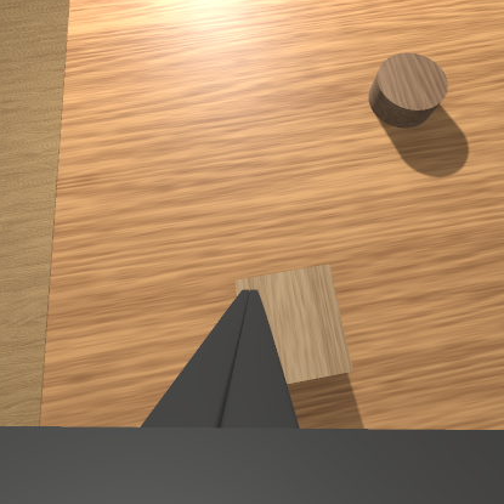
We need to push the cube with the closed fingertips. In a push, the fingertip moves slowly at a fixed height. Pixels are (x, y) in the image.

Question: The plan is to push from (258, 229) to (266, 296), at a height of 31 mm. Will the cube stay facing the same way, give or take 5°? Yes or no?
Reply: No
